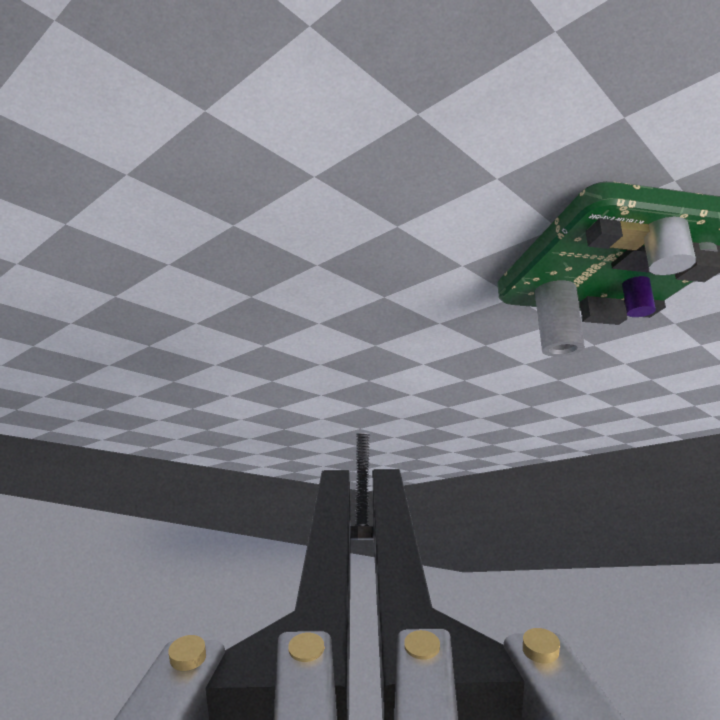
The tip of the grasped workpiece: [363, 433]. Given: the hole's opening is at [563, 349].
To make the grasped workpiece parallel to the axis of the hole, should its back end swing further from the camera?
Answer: no

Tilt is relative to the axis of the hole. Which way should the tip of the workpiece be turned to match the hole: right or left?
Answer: Left

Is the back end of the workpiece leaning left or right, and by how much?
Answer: Left, 3°

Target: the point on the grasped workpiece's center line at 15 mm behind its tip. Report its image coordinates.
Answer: [362, 507]

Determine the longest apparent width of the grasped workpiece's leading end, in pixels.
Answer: 14 px

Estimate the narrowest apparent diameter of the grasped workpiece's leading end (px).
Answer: 2 px

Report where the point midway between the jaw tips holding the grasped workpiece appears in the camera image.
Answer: [361, 498]

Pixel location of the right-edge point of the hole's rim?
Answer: [574, 348]

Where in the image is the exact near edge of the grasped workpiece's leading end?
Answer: [361, 432]

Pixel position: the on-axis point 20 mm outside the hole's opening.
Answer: [575, 441]

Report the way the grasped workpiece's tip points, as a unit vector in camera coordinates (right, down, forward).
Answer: [0.01, -0.97, 0.23]

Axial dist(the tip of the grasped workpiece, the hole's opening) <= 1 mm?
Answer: no

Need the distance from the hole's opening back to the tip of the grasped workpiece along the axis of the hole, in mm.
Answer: 16.8 mm

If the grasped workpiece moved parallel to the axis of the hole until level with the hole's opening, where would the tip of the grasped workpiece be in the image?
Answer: [361, 357]

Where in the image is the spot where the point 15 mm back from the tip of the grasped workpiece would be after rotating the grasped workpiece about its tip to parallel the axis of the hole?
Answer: [364, 506]
